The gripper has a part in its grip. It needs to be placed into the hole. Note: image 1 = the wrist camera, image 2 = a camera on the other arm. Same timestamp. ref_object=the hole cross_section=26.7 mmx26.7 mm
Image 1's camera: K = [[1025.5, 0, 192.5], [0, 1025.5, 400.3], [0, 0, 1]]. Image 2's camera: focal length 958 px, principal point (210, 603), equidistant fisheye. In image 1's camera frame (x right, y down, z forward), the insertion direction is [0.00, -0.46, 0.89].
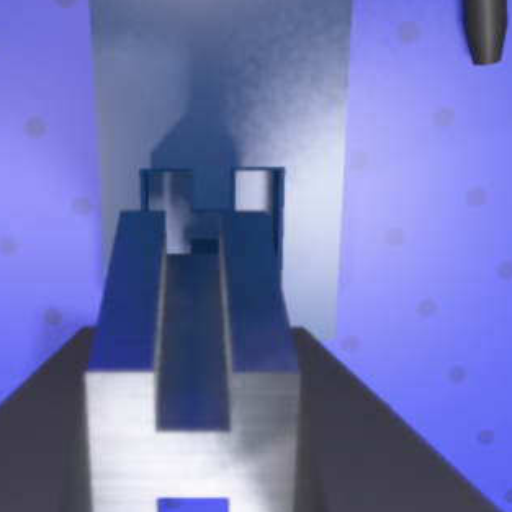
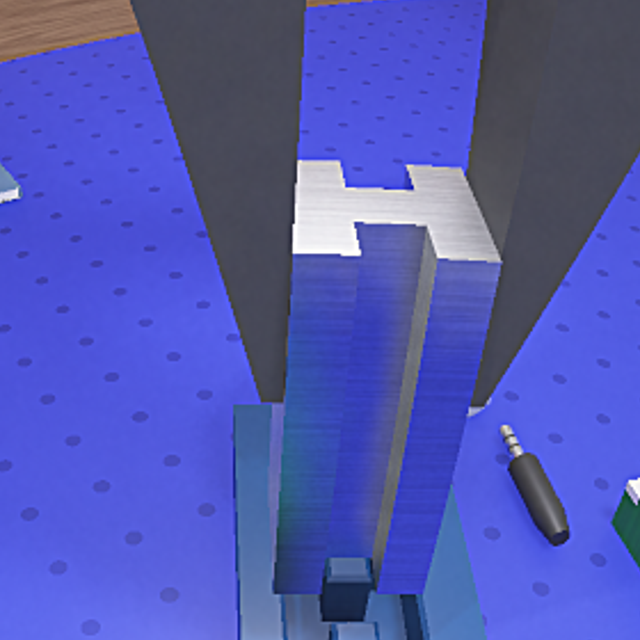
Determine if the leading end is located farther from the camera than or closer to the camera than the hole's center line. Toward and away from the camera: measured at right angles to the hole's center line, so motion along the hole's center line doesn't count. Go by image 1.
farther
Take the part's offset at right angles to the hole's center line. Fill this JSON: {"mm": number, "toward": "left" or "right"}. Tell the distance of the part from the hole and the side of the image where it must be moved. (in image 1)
{"mm": 4, "toward": "right"}
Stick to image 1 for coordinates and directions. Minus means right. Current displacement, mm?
4 mm
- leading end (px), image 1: (193, 278)
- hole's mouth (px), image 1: (212, 237)
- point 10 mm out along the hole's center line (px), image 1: (213, 254)
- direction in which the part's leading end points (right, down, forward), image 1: [0.00, -0.46, 0.89]
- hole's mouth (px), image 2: (352, 598)
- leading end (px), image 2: (342, 537)
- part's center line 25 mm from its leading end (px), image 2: (356, 435)
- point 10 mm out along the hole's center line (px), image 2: (358, 566)
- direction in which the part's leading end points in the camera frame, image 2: [0.01, 0.61, 0.79]
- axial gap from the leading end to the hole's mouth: 20 mm
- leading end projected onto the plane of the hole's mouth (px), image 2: (332, 603)
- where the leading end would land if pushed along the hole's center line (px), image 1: (193, 244)
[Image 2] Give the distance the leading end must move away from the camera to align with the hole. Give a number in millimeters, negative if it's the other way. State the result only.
2
